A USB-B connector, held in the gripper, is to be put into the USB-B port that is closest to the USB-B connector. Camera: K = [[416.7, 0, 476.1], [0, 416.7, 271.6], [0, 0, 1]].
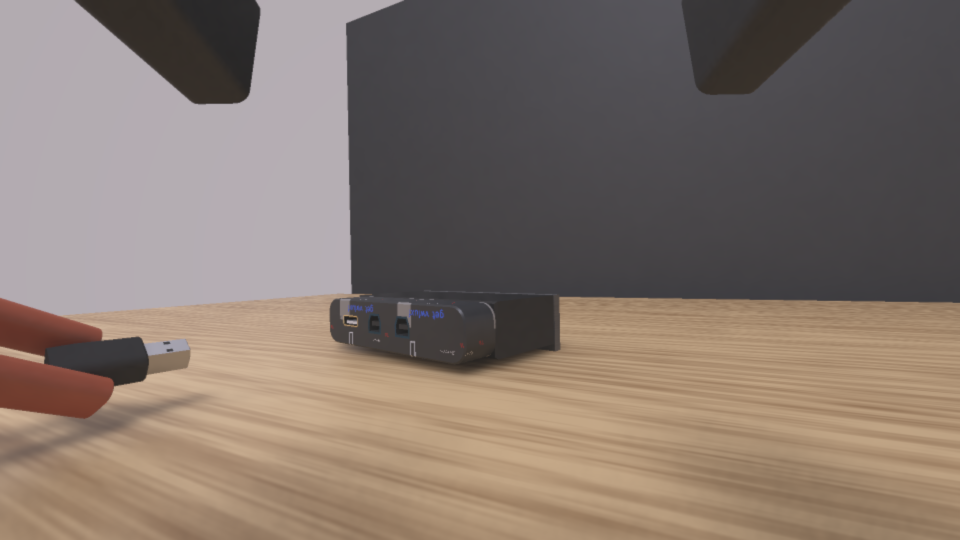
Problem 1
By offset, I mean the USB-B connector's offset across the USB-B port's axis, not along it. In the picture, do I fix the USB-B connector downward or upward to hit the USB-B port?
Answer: Fix it upward in the picture.
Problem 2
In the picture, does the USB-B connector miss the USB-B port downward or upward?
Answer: It misses downward in the picture.
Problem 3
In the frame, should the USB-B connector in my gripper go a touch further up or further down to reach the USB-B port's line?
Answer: up
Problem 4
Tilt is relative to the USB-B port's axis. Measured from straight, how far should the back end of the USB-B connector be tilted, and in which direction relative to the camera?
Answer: 3°, away from the camera
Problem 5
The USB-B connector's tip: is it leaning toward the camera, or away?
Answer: away
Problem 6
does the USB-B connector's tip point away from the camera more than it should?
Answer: yes
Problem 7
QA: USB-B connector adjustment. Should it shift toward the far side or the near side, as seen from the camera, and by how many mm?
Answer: Far side, 7.4 mm
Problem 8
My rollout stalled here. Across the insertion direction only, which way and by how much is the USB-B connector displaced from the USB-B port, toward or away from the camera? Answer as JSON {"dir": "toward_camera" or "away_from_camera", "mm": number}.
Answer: {"dir": "toward_camera", "mm": 7.4}
